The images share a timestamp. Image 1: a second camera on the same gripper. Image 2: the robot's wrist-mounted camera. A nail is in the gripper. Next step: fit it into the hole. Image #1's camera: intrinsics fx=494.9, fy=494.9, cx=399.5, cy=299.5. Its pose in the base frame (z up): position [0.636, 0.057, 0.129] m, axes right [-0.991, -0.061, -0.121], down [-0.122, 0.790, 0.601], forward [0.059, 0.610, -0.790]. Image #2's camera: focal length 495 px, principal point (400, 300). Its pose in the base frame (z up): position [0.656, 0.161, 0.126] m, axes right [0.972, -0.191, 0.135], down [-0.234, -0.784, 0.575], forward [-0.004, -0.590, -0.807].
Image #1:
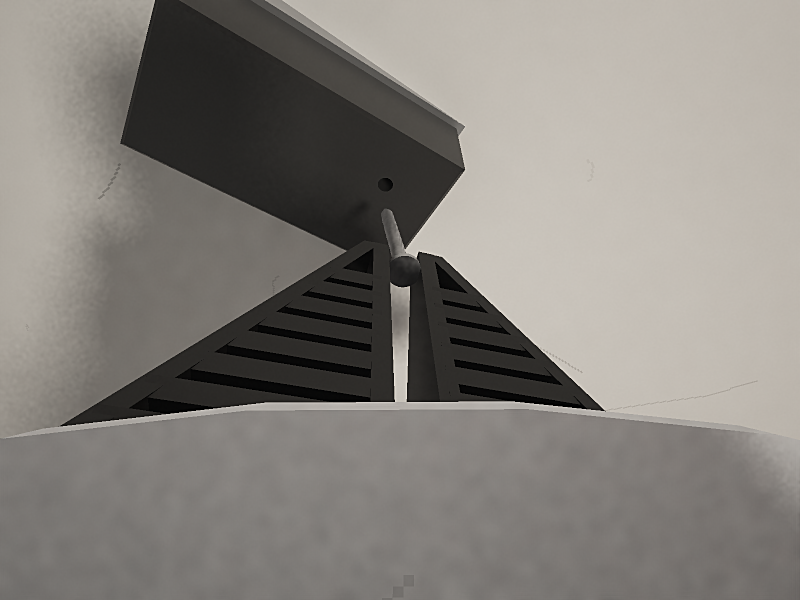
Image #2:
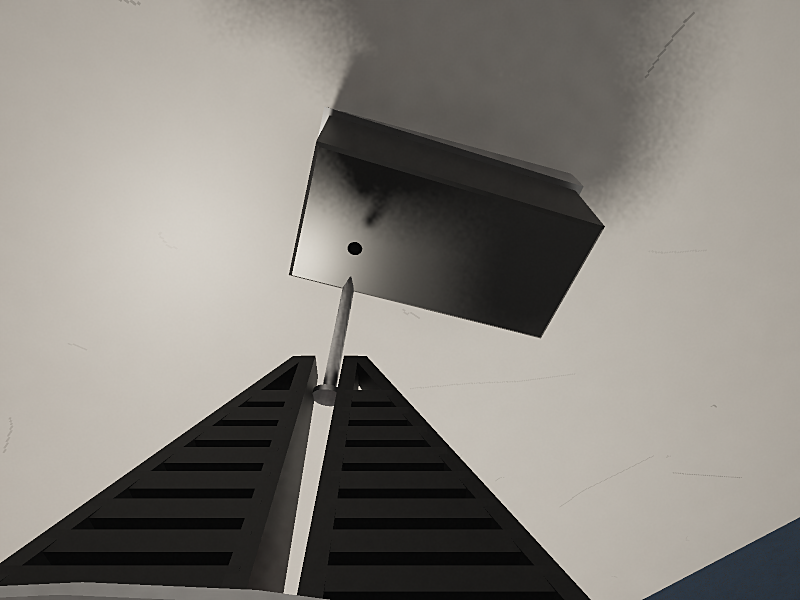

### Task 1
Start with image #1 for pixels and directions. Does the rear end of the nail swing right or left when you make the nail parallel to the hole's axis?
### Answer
Left

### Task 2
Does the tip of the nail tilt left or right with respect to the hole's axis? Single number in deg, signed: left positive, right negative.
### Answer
6.4

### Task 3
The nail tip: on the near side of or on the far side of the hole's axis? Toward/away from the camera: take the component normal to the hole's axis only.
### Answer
Near side

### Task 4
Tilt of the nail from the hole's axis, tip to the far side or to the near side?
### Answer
Far side

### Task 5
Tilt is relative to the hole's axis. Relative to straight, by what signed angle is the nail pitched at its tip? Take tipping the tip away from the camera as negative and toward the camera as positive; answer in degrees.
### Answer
-12.7°

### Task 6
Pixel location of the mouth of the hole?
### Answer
(385, 184)

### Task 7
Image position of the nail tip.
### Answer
(385, 209)

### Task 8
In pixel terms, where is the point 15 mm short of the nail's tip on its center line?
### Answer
(393, 236)

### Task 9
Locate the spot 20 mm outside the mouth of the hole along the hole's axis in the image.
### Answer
(383, 234)

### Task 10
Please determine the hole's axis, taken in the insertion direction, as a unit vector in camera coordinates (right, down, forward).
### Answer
[0.00, -0.66, 0.75]

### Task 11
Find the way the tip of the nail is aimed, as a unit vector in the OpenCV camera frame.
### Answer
[-0.12, -0.48, 0.87]

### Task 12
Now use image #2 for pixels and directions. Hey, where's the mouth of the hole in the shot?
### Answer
(354, 248)

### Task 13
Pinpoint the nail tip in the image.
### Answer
(350, 277)

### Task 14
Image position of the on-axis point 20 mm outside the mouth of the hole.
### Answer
(347, 295)

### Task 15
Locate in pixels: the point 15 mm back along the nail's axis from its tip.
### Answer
(340, 331)

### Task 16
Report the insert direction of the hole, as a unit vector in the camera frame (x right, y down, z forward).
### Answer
[0.00, -0.55, 0.84]

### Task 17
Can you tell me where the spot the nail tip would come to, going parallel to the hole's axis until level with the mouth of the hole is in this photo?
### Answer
(354, 251)

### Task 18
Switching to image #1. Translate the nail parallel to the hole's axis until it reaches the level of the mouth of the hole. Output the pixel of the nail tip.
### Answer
(386, 181)

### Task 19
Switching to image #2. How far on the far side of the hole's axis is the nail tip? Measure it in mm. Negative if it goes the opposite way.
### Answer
1

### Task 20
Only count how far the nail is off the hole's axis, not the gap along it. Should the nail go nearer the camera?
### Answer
Yes

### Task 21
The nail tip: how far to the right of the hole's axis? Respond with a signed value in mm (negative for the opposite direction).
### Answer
0

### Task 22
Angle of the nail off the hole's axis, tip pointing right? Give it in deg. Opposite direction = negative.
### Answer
1.1

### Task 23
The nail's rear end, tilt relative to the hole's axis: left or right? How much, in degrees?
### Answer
1.1° left

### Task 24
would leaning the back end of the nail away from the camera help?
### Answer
no

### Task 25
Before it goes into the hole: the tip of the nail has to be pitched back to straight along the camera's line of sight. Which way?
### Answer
Away from the lens
